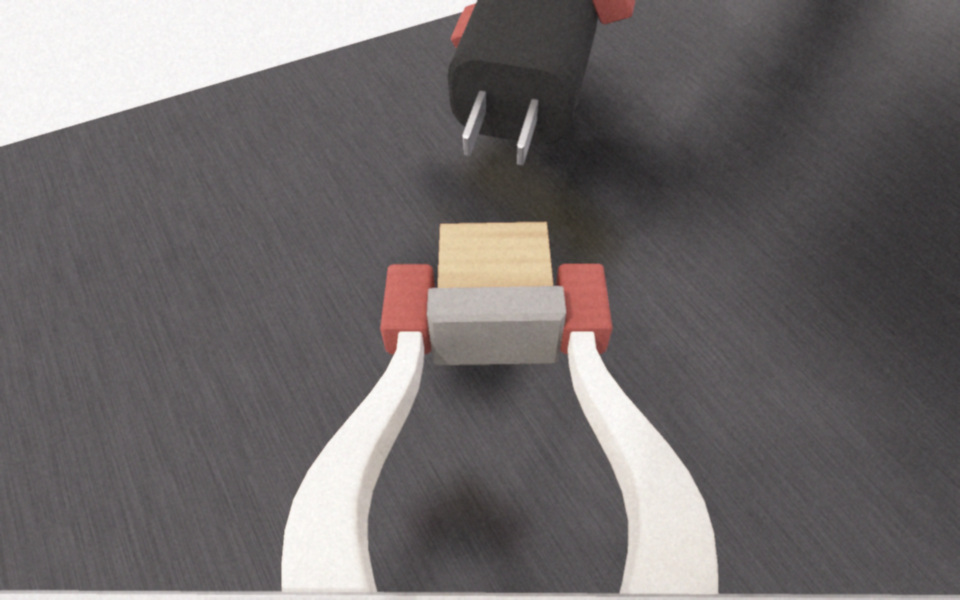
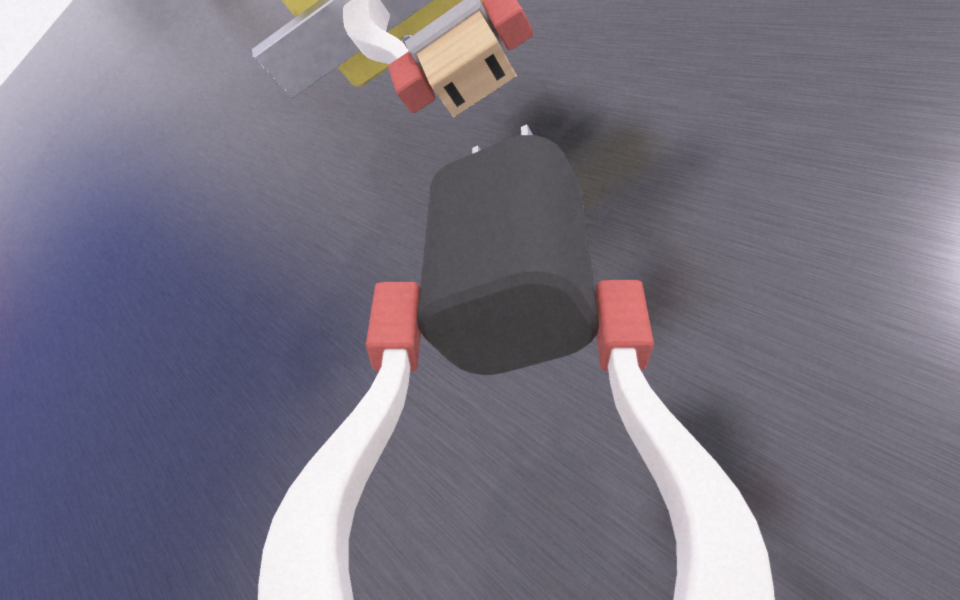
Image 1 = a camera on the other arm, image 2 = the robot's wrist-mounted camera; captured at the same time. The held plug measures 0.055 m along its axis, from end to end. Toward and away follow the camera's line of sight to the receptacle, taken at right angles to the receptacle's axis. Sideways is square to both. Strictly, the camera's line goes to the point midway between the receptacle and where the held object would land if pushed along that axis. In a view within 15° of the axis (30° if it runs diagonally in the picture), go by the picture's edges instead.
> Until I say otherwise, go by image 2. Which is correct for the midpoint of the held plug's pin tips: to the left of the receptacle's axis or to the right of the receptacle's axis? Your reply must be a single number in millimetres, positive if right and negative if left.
-1

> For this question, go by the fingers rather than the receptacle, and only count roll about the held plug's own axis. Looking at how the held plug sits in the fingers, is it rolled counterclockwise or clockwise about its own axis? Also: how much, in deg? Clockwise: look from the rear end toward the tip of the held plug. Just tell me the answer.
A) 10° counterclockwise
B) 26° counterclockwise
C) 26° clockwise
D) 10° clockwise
B

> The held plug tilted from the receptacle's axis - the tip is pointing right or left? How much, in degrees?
Right, 16°

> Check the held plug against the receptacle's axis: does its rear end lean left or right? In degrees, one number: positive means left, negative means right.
16
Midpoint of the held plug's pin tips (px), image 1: (492, 151)
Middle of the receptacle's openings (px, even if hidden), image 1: (493, 243)
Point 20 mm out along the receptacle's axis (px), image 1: (491, 176)
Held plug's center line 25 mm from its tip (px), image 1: (517, 78)
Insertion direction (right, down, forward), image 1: [0.01, 0.79, -0.61]
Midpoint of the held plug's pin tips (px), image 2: (505, 145)
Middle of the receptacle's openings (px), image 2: (474, 81)
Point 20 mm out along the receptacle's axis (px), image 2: (496, 123)
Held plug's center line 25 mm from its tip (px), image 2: (506, 219)
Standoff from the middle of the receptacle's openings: 28 mm
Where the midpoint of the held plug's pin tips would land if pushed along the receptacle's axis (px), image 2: (472, 82)
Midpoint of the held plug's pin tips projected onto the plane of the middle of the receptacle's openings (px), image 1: (496, 243)
